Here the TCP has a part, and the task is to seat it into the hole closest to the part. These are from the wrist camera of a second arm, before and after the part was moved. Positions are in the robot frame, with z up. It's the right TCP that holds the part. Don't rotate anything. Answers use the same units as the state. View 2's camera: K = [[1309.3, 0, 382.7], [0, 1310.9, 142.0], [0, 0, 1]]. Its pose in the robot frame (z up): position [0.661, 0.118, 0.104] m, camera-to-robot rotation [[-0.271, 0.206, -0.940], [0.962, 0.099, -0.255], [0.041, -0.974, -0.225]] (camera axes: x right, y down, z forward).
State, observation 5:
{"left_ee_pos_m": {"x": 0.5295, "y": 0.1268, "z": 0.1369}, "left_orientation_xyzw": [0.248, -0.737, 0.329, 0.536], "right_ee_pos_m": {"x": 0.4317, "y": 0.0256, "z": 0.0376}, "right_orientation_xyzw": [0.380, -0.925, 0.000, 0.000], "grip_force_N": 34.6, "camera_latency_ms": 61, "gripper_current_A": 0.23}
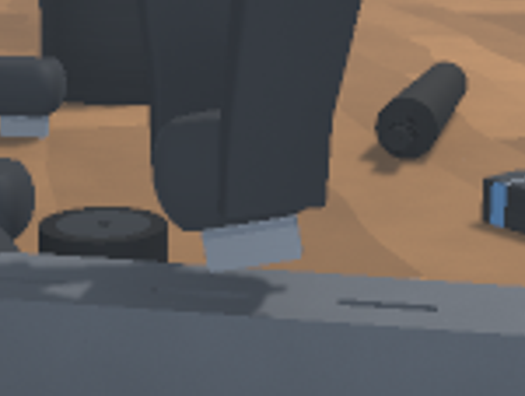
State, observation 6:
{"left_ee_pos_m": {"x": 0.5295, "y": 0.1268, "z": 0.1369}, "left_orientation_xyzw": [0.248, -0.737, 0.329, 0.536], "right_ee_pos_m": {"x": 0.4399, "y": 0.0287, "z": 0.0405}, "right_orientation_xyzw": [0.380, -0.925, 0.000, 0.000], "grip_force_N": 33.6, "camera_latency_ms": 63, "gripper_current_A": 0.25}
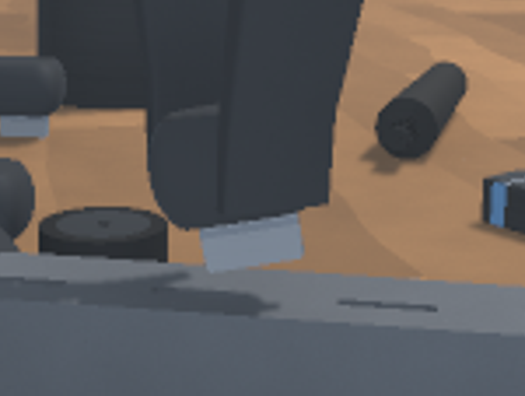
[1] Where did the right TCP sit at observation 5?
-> {"x": 0.4317, "y": 0.0256, "z": 0.0376}
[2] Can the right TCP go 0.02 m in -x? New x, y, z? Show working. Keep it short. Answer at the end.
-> Now at {"x": 0.4399, "y": 0.0287, "z": 0.0405}
Move by {"x": -0.0200, "y": 0.0000, "z": 0.0000}
x: 0.4399 - 0.0200 = 0.4199
y: 0.0287 + 0.0000 = 0.0287
z: 0.0405 + 0.0000 = 0.0405
Answer: {"x": 0.4199, "y": 0.0287, "z": 0.0405}
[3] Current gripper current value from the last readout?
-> 0.25 A
